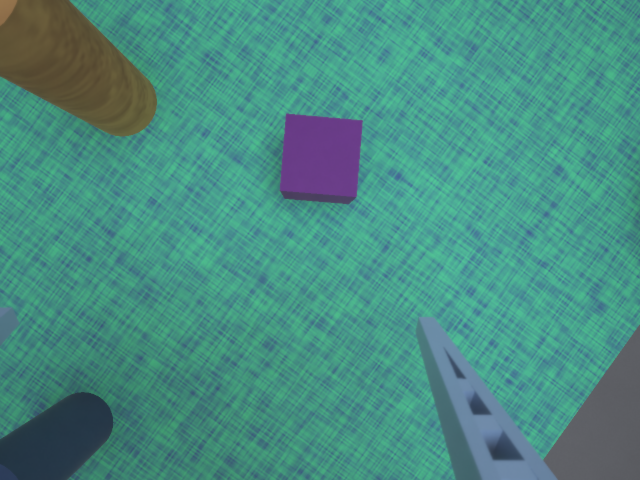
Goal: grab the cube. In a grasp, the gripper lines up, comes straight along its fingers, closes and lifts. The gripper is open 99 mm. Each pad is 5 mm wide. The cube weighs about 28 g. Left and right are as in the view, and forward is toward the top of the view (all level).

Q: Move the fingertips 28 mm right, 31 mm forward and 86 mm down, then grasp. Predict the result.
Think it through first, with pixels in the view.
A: Open fingertips: (215, 213) and (425, 219)
Their height above the table: 6 mm
Way in: clear.
Between the pads: nothing. They close 6 mm to the side of it.
Answer: The fingers miss it, and close on air.
